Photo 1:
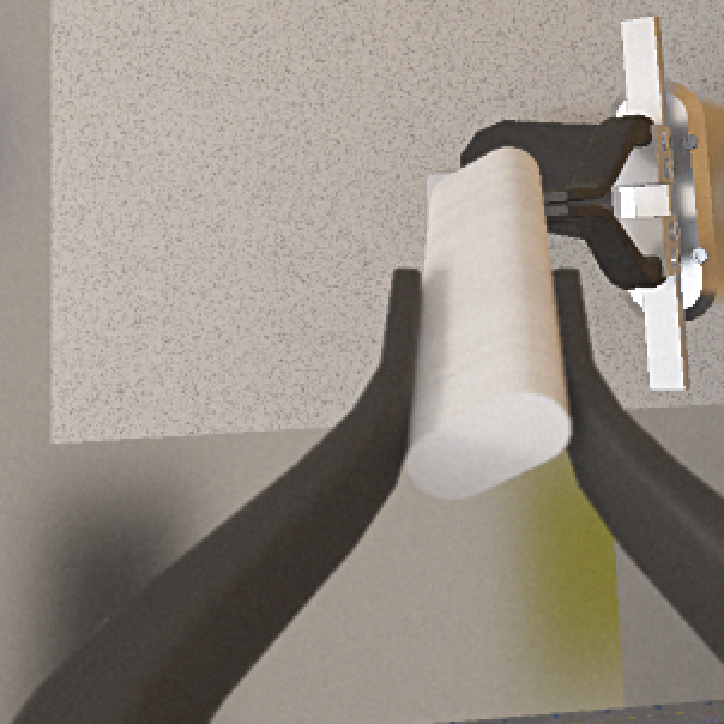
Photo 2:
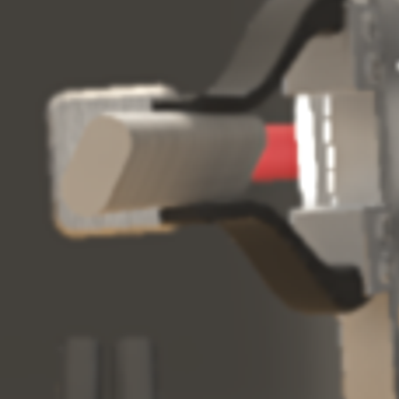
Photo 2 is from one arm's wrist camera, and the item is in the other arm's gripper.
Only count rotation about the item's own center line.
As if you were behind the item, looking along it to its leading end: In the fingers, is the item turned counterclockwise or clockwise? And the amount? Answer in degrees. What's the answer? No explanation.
32° counterclockwise
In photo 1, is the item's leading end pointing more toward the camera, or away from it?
Away
